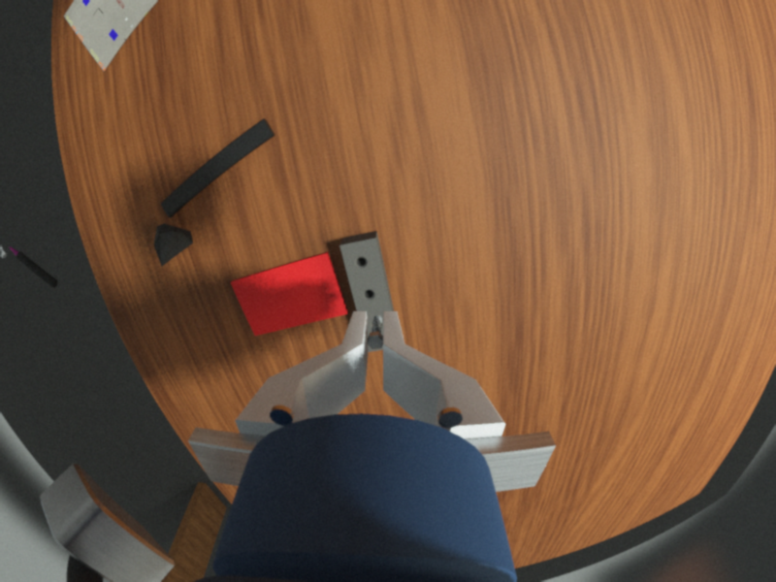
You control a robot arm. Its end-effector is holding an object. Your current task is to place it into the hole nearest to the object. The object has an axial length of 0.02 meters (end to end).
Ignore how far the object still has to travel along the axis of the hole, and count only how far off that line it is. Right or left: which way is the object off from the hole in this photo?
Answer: It's off to the right.

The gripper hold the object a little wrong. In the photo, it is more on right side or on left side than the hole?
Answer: Right side

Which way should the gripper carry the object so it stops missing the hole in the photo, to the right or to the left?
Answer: It should carry it to the left.
